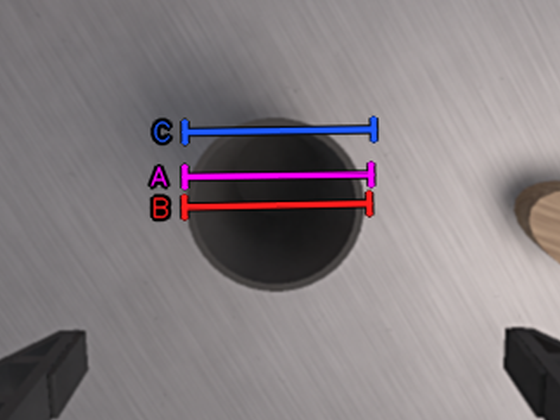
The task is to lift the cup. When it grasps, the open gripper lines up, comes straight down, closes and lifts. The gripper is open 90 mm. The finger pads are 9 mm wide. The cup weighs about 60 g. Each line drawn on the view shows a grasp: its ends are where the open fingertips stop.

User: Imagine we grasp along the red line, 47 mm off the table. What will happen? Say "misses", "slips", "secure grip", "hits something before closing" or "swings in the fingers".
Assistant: secure grip
